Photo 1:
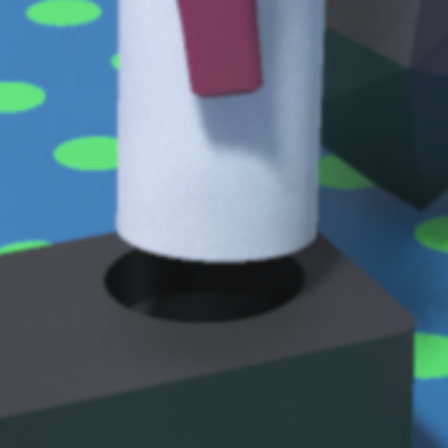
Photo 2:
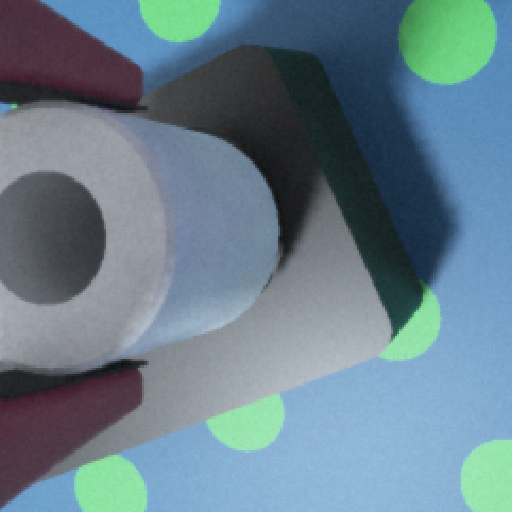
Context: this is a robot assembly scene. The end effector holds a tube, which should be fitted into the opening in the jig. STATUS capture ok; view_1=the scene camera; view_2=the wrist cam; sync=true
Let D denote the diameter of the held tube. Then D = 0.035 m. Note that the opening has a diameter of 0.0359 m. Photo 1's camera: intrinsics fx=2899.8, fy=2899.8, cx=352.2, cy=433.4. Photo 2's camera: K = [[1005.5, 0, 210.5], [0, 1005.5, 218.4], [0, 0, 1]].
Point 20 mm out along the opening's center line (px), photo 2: (143, 241)
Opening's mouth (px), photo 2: (189, 226)
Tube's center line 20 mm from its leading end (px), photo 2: (134, 234)
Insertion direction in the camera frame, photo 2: [0.36, -0.12, 0.93]
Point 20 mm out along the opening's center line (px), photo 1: (203, 174)
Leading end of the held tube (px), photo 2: (180, 232)
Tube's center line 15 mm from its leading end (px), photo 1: (218, 146)
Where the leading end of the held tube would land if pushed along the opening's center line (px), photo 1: (217, 278)
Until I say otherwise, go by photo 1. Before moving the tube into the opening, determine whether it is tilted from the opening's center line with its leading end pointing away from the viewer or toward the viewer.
Toward
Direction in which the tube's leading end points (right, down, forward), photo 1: [-0.04, 0.93, 0.37]
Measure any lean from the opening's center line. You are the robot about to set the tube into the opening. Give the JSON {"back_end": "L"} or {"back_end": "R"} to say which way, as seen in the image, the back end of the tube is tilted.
{"back_end": "R"}
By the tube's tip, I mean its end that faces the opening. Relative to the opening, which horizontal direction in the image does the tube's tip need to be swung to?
Right
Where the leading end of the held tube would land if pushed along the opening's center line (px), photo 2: (201, 225)
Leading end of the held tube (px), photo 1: (216, 228)
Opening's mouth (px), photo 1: (204, 278)
